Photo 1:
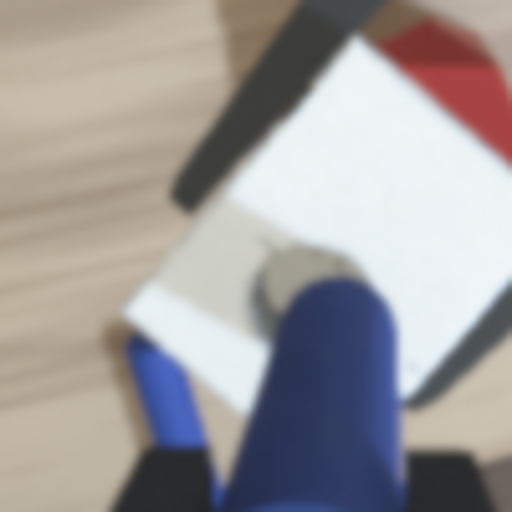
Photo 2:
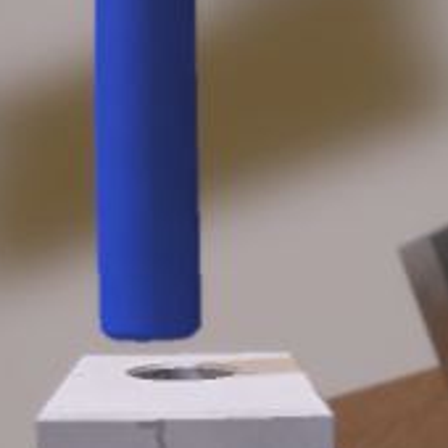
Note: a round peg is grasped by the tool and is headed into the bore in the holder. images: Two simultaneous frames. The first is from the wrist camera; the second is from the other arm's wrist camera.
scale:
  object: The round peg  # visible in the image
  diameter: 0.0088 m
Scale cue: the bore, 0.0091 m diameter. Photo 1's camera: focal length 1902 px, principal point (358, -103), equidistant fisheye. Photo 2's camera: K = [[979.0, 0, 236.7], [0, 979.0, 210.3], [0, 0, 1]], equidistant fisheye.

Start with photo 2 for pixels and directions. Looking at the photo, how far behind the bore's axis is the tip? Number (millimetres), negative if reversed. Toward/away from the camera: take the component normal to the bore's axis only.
0
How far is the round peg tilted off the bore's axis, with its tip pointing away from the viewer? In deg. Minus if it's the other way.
-1
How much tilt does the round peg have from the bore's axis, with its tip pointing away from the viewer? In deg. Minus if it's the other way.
-1
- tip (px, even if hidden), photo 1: (338, 332)
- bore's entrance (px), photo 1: (309, 305)
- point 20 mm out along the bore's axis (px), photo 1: (299, 352)
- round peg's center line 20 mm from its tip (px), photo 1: (330, 389)
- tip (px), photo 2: (151, 336)
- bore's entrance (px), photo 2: (183, 371)
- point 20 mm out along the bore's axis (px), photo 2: (178, 139)
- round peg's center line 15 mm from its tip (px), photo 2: (147, 162)
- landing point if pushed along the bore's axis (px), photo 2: (152, 372)
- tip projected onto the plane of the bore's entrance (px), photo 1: (339, 325)
